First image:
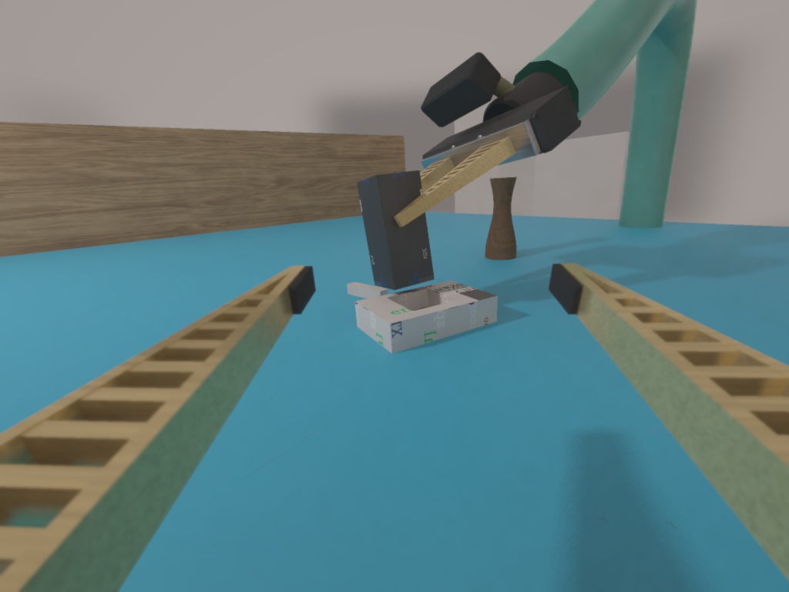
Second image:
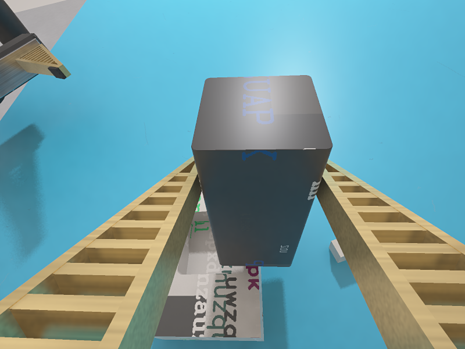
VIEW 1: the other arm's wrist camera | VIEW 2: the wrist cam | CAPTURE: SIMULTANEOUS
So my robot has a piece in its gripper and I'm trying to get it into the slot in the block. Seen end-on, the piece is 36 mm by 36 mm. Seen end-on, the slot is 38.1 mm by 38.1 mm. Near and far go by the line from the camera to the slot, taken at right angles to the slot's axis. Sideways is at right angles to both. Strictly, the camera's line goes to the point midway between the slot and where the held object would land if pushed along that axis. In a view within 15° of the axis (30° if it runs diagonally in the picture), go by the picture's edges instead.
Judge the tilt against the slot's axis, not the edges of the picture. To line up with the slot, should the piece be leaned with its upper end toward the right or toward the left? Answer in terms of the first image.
Its upper end should be leaned toward the right.

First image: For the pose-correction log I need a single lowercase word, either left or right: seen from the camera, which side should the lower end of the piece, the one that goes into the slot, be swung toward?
left

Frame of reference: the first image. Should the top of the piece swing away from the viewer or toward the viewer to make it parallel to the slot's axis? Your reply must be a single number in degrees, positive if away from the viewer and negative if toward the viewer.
-4

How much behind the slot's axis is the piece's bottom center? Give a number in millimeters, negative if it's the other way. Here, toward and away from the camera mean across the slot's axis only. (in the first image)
21.3

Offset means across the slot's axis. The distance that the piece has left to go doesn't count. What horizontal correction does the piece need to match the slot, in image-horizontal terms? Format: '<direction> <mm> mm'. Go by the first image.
right 12.5 mm

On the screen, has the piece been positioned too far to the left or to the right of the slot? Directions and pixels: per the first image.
It has been positioned too far to the left.
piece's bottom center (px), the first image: (403, 282)
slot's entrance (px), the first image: (421, 298)
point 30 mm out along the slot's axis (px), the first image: (419, 258)
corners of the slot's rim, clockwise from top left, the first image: (386, 297), (427, 288), (457, 299), (412, 311)
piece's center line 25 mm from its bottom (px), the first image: (398, 250)
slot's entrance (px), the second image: (213, 239)
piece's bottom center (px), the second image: (254, 233)
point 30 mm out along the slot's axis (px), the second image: (199, 215)
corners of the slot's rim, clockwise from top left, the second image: (186, 212), (245, 208), (246, 273), (176, 274)
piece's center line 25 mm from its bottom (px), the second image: (255, 208)
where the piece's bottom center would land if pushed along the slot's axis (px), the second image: (255, 238)
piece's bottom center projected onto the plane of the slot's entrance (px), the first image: (404, 291)
